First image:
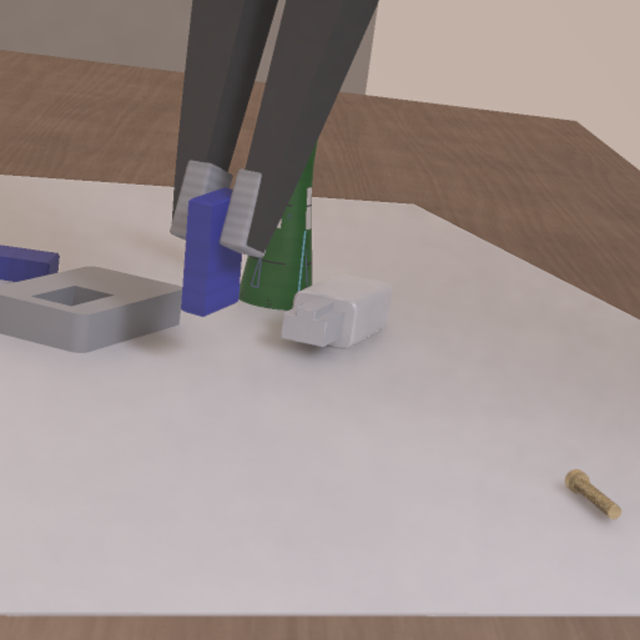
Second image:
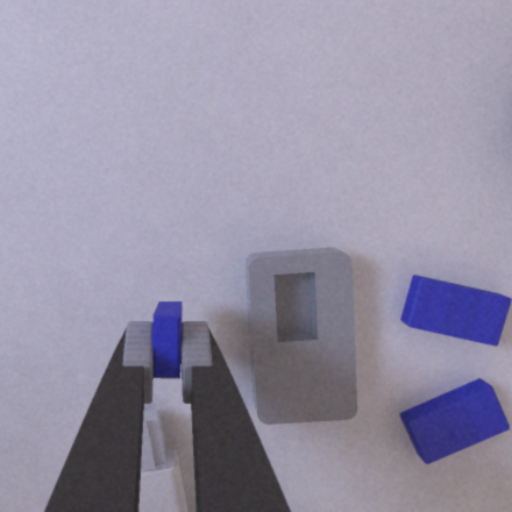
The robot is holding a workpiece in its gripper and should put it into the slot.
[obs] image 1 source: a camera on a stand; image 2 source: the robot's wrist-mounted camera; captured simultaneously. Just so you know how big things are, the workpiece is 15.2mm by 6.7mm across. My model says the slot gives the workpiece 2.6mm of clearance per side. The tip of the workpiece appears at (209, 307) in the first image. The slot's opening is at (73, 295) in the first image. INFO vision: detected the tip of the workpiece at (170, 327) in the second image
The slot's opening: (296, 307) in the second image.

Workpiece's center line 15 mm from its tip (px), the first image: (214, 248)
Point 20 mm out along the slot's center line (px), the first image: (81, 217)
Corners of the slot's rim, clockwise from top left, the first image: (30, 296), (74, 285), (114, 295), (71, 306)
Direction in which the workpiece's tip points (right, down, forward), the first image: [-0.07, 0.93, 0.35]
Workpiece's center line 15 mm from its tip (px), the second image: (168, 337)
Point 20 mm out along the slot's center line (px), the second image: (311, 326)
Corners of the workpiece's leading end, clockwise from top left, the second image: (161, 303), (180, 303), (179, 351), (161, 351)
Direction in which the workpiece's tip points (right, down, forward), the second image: [0.04, -0.01, 1.00]
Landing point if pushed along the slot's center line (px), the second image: (170, 322)
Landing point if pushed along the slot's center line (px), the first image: (207, 326)
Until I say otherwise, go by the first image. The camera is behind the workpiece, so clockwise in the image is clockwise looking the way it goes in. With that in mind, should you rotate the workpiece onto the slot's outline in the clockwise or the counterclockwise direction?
Rotate it in the counterclockwise direction.
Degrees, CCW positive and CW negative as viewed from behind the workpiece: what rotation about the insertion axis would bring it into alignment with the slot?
4°
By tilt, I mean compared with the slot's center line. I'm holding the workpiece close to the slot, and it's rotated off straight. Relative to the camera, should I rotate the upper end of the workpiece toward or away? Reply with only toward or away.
away
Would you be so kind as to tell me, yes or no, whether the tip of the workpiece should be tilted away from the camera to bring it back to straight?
No
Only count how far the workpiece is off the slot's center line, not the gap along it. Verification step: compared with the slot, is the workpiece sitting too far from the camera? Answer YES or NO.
NO
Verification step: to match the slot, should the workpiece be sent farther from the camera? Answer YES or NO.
YES
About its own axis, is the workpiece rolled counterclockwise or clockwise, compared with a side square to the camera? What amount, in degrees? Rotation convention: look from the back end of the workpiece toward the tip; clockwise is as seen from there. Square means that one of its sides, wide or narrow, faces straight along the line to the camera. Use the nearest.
32° clockwise
